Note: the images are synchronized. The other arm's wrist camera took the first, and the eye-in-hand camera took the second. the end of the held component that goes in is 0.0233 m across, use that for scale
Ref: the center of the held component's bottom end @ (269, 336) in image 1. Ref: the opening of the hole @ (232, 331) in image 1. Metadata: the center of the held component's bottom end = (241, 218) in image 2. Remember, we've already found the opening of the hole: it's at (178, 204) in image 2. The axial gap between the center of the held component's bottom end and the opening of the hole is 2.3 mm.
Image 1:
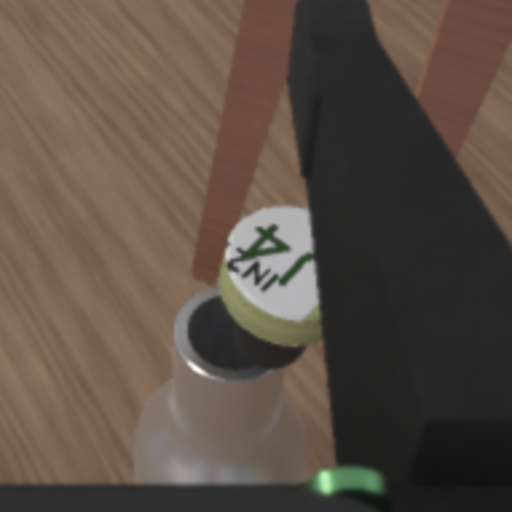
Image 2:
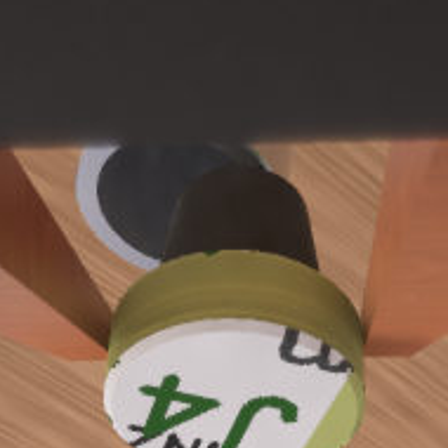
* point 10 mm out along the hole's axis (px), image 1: (235, 308)
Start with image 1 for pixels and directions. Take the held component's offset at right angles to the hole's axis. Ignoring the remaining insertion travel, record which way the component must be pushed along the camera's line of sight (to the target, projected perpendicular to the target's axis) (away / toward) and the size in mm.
Away, 2 mm
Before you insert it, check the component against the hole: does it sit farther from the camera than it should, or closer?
Closer
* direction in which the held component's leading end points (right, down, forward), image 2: [0.02, -0.84, 0.54]
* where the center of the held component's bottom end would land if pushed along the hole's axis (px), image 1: (268, 341)
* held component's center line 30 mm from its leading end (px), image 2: (235, 384)
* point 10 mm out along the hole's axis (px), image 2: (166, 252)
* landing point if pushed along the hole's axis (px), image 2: (243, 208)
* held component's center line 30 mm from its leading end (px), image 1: (291, 270)
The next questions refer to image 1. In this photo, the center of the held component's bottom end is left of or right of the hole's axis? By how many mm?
right, 9 mm
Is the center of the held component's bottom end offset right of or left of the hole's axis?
right
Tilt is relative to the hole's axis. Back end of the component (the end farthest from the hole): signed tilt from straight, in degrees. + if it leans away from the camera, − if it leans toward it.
-3°
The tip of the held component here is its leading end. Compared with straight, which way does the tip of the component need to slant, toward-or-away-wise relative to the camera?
Toward the camera
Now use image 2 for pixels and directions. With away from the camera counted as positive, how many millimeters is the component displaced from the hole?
-2 mm
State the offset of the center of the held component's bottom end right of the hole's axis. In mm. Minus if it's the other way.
9
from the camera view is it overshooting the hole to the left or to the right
to the right
